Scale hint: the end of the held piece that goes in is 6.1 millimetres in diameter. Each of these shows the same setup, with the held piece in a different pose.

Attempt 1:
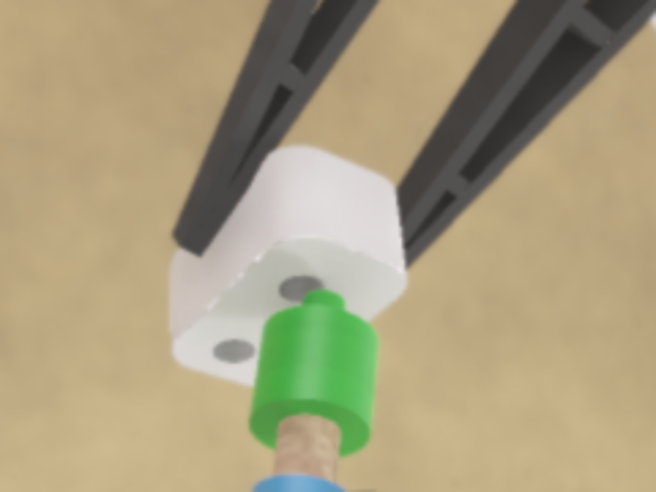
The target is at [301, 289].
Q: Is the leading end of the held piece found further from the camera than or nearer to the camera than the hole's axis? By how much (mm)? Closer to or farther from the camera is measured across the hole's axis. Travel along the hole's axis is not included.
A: Further, 0.2 mm
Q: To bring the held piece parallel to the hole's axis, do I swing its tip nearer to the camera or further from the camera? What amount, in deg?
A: 0°
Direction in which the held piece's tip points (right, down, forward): [0.07, -0.83, 0.55]

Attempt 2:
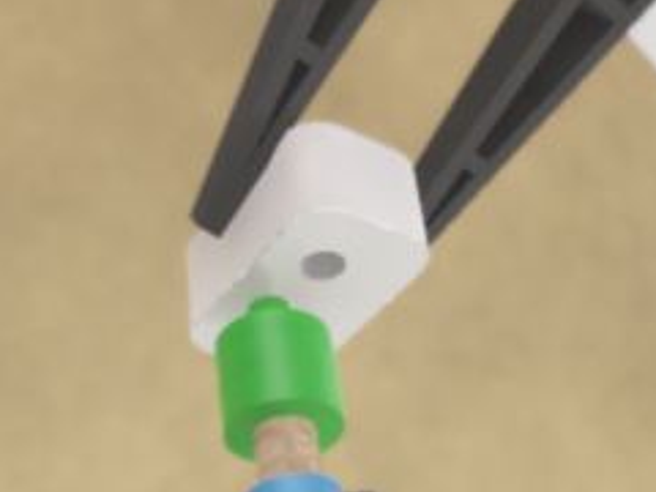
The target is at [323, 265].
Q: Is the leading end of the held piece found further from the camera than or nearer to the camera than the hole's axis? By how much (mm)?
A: Further, 4.3 mm
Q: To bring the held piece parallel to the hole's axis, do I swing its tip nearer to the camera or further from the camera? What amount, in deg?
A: 0°
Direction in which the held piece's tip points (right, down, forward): [-0.15, -0.81, 0.57]

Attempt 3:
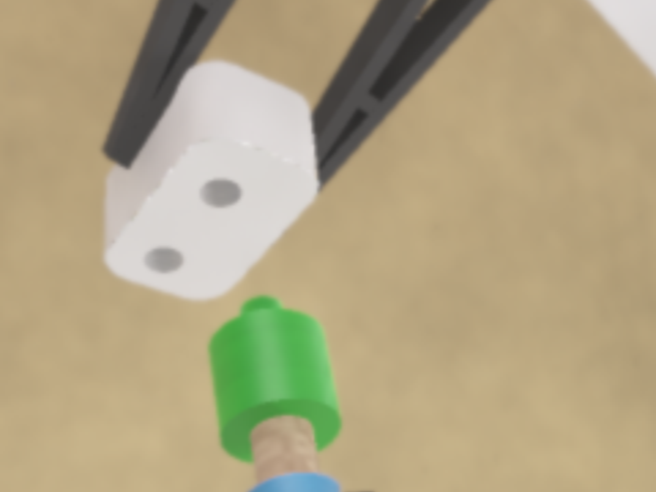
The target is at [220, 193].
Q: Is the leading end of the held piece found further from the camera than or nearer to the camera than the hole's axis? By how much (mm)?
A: Nearer, 2.6 mm
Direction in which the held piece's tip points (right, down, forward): [-0.18, -0.81, 0.56]

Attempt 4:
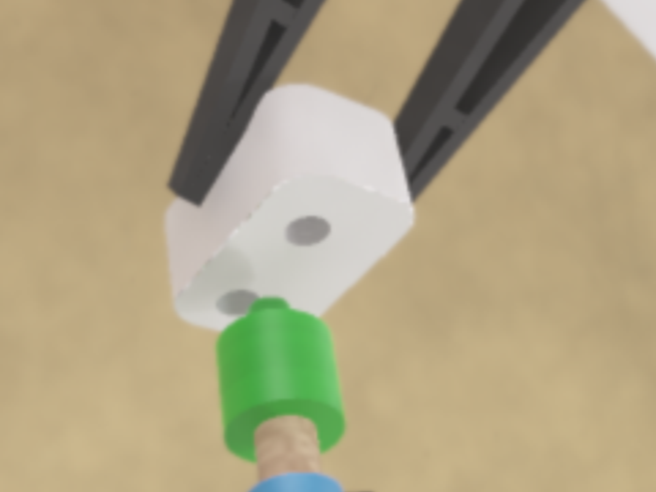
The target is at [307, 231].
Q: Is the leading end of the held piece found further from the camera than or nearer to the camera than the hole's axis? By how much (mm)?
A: Further, 9.2 mm
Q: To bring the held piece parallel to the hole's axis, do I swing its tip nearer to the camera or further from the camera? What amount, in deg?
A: Nearer, 3°
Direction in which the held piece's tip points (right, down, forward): [-0.15, -0.80, 0.57]
